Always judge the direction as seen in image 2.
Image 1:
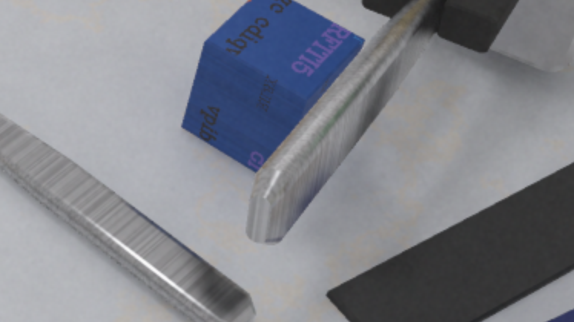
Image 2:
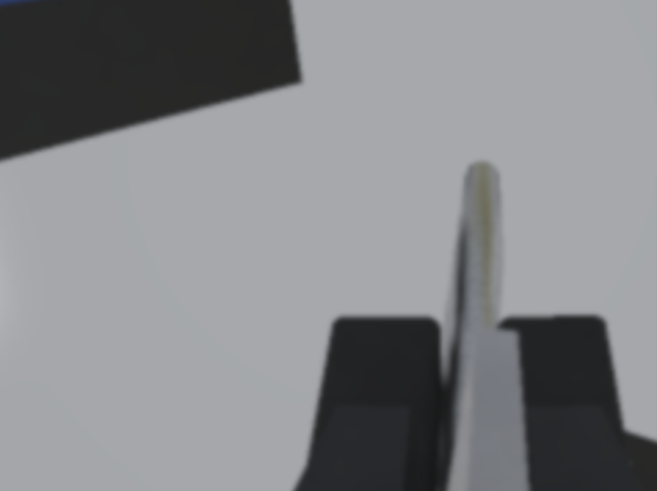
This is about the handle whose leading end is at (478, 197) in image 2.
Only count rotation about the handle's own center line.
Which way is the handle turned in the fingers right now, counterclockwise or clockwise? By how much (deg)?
8 deg clockwise
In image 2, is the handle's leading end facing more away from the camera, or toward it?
Away
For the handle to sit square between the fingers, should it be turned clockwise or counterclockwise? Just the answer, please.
Counterclockwise
